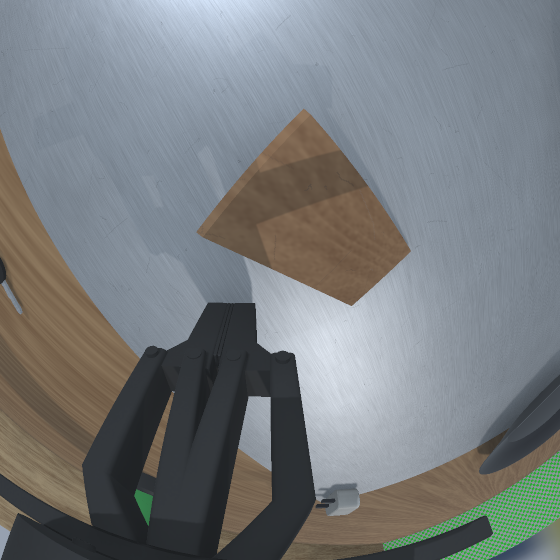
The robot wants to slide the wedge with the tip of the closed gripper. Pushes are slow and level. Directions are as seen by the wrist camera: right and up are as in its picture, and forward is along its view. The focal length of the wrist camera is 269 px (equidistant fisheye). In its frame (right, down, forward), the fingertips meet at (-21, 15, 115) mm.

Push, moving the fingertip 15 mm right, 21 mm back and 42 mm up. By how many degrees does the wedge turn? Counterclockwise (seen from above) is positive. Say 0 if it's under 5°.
-17
